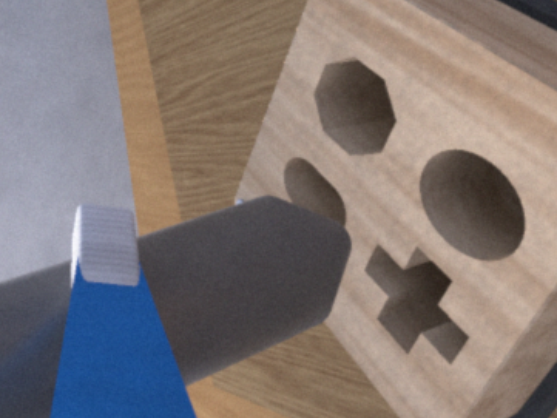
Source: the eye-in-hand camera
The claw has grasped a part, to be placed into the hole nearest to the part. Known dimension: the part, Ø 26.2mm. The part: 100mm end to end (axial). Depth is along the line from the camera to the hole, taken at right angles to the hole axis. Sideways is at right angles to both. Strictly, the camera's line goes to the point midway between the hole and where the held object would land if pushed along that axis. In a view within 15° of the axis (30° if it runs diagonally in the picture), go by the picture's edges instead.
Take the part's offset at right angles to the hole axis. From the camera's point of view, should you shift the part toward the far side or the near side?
The near side

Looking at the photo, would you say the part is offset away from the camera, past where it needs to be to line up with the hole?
Yes

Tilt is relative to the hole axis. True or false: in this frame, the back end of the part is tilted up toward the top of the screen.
False

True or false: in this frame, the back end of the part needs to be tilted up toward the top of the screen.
True

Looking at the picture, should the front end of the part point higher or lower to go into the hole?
lower

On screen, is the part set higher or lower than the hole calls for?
higher
